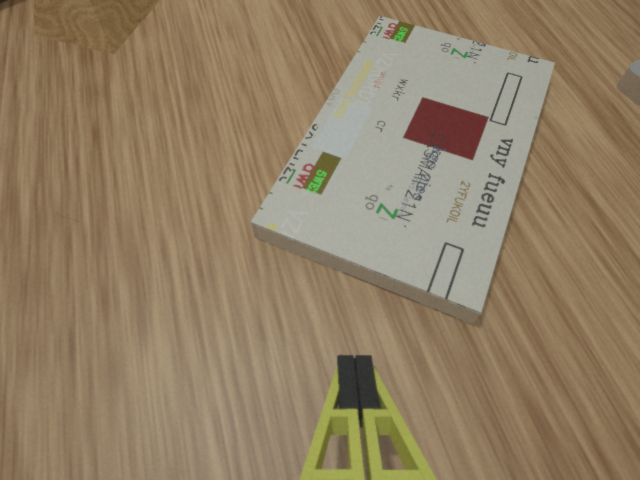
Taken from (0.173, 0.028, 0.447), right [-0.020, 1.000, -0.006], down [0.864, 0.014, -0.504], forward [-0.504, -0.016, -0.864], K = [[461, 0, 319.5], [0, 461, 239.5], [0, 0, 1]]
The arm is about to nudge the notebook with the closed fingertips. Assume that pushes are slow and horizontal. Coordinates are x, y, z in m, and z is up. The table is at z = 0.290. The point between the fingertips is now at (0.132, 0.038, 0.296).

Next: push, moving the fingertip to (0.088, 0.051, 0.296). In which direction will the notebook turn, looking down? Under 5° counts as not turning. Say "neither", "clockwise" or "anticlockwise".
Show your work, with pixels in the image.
The push goes from (354, 363) to (386, 247).
In the image, it goes mostly up.
The center of mass is at (417, 142).
The push's line passes through the center of mass.
Pushing up, through the center of mass, slides it with almost no turn.
Answer: neither
